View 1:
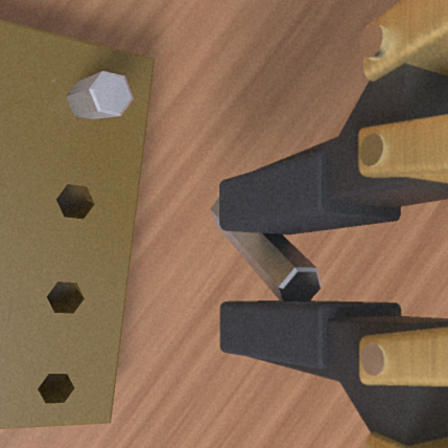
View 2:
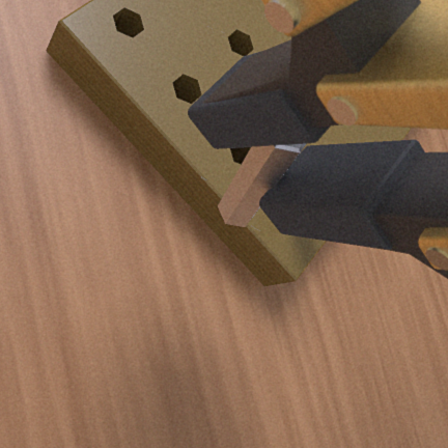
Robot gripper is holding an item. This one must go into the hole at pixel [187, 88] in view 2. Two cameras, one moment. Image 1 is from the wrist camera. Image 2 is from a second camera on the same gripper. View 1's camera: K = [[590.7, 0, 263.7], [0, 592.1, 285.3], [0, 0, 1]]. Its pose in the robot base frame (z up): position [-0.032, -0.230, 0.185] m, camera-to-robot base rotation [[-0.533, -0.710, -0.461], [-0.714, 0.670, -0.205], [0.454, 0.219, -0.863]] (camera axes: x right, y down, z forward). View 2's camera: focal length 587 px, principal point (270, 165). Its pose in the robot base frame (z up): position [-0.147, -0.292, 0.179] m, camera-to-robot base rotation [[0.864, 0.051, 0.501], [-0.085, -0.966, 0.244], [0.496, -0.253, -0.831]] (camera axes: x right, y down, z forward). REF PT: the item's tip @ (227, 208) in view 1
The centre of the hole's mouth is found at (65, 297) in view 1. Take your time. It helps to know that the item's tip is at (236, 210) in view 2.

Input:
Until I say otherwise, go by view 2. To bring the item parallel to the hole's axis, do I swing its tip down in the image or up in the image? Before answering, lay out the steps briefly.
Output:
Tip at (236, 210)
30 mm back along its center line: (272, 155)
If it were straight, that would be at (300, 183)
The difference has a component of 24.4 px up in the image
At about 4.64 px/mm, that's 24.4 / 4.64 = 5.3 mm
Its back end leans asin(5.3 / 30) = 10° that way, so its tip points down in the image
Answer: up
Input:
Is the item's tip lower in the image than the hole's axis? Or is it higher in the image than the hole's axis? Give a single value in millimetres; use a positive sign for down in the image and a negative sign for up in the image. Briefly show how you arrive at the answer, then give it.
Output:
Tip at (236, 210), hole at (187, 88)
Gap along the axis ≈ 29.3 mm
Pushed straight in, it lands at (191, 229)
Its miss has a component of 139.3 px down in the image
Scale that way ≈ 3.17 px/mm
Offset = 139.3 / 3.17 = 43.9 mm
Answer: +43.9
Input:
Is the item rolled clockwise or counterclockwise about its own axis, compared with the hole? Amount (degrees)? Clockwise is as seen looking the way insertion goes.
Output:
counterclockwise, 3 degrees
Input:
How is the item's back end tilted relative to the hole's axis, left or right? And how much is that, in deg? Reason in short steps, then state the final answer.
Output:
Tip at (236, 210)
30 mm back along its center line: (272, 155)
If it were straight, that would be at (300, 183)
The difference has a component of 26.2 px left
At about 4.2 px/mm, that's 26.2 / 4.2 = 6.2 mm
Its back end leans asin(6.2 / 30) = 12° that way, so its tip points right
Answer: left, 12 degrees
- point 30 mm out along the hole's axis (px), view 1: (87, 328)
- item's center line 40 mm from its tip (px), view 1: (299, 286)
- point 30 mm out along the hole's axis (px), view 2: (229, 48)
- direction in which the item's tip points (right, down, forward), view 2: [-0.30, 0.44, 0.85]
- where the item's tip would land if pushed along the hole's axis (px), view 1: (187, 198)
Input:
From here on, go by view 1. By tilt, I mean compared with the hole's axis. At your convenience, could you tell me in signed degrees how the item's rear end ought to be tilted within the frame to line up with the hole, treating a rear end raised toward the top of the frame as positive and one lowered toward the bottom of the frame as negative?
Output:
+16°
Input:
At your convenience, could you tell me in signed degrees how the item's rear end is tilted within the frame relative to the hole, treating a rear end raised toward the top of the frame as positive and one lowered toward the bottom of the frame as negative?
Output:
-16°
